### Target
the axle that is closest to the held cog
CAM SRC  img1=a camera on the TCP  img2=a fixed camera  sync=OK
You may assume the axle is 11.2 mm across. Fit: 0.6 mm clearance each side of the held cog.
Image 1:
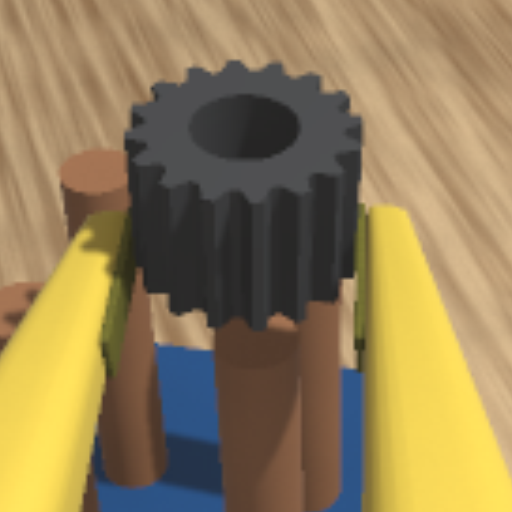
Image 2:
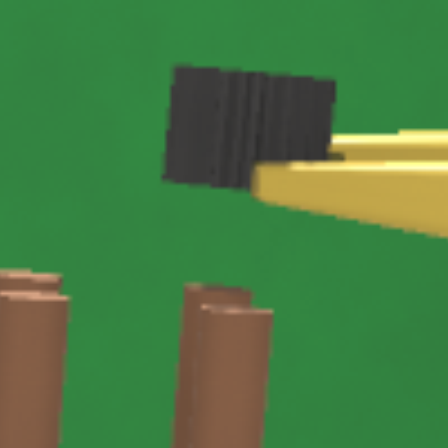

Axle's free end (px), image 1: (255, 338)
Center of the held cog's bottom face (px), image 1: (246, 253)
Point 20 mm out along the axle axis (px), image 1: (250, 217)
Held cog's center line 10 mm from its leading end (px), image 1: (245, 188)
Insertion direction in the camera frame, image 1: [-0.02, 0.77, 0.64]
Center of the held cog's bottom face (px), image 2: (243, 188)
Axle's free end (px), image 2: (218, 288)
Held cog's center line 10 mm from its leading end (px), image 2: (249, 126)
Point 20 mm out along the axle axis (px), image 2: (228, 166)
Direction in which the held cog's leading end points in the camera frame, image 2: [-0.09, 0.99, 0.09]
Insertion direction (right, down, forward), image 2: [-0.07, 0.99, 0.13]
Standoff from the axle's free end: 17 mm
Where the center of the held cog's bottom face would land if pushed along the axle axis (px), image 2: (234, 289)
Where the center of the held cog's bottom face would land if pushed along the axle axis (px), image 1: (251, 353)
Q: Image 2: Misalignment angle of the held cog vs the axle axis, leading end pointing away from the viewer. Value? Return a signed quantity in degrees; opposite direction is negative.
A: -2
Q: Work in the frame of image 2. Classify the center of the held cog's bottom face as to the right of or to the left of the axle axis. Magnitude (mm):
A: 3 mm right
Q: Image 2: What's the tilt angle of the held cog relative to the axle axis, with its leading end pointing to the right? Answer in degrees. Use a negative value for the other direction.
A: -1
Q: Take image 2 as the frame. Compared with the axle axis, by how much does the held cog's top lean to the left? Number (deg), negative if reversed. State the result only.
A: -1
